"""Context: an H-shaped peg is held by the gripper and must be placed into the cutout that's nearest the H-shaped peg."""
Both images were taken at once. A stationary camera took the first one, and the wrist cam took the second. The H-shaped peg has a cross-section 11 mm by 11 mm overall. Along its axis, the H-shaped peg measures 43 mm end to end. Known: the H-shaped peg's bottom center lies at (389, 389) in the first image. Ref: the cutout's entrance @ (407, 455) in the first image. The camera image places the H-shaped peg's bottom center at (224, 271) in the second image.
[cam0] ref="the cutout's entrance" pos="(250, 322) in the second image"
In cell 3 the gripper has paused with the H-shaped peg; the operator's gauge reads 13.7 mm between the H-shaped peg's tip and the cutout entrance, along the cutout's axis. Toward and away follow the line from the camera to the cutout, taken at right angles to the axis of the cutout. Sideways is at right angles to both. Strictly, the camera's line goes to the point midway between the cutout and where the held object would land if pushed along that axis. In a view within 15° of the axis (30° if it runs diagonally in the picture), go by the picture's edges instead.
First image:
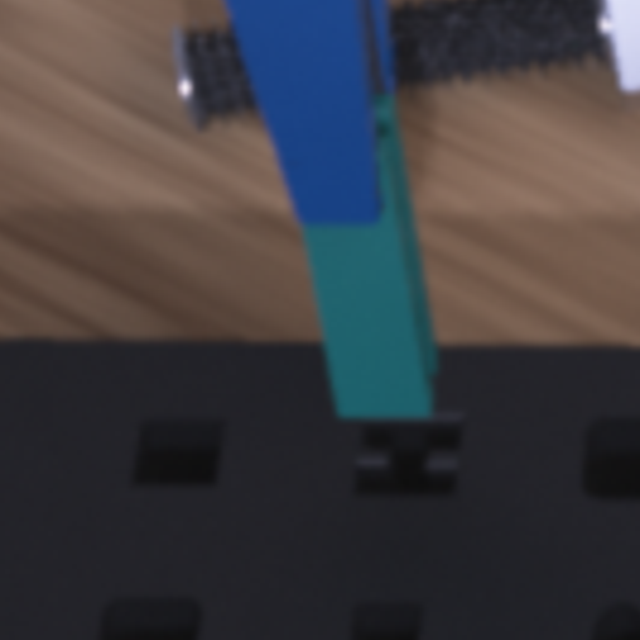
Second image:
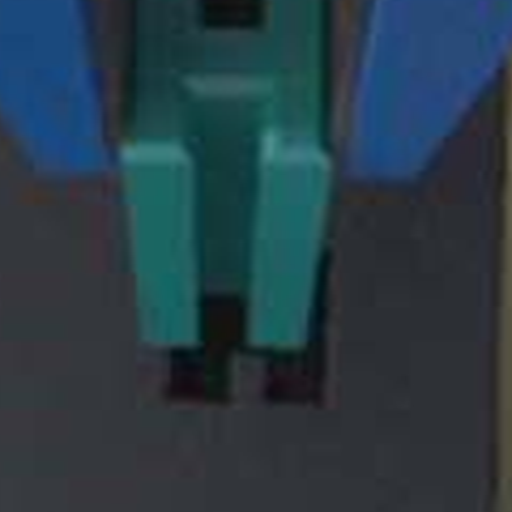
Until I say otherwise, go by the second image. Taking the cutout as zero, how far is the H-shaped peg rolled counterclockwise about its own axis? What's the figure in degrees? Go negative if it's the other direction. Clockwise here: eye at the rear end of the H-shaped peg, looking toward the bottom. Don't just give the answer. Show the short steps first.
Across its bottom, its midline runs from (157, 270) to (292, 272)
Matched to the cutout, that would run from (157, 268) to (292, 274)
So it's rolled about 1° counterclockwise
=> 1
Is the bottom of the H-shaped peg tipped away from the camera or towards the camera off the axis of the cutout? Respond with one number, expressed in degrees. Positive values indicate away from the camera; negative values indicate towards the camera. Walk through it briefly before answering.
Bottom at (224, 271)
30 mm back along its center line: (227, 138)
If it were straight, that would be at (164, 138)
The difference has a component of 25.0 px towards the camera
At about 16.49 px/mm, that's 25.0 / 16.49 = 1.5 mm
Its rear end leans asin(1.5 / 30) = 3° that way, so its bottom points away from the camera
=> 3
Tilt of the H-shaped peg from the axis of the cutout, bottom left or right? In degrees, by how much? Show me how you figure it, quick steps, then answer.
Bottom at (224, 271)
30 mm back along its center line: (227, 138)
If it were straight, that would be at (164, 138)
The difference has a component of 58.0 px right
At about 17.37 px/mm, that's 58.0 / 17.37 = 3.3 mm
Its rear end leans asin(3.3 / 30) = 6° that way, so its bottom points left
=> left, 6°
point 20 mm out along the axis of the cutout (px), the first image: (385, 355)
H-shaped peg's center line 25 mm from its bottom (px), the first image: (362, 240)
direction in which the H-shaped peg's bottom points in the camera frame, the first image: [-0.03, 0.65, 0.76]
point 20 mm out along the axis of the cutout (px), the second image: (218, 252)
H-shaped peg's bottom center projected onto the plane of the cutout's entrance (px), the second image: (246, 317)
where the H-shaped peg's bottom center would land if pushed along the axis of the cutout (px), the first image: (405, 457)
